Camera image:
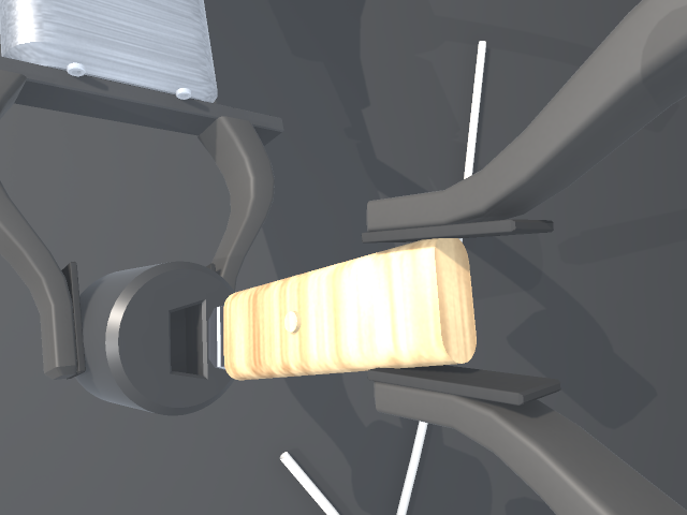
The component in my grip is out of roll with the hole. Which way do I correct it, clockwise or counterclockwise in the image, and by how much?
Counterclockwise, by 5°.
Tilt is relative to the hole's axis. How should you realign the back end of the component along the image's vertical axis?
Tilt it down
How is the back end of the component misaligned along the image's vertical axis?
Tilted up
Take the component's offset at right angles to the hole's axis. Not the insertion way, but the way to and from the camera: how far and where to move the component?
3 mm closer to the camera
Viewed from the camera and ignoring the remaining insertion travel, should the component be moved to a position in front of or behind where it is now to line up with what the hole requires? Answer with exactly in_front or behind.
in_front
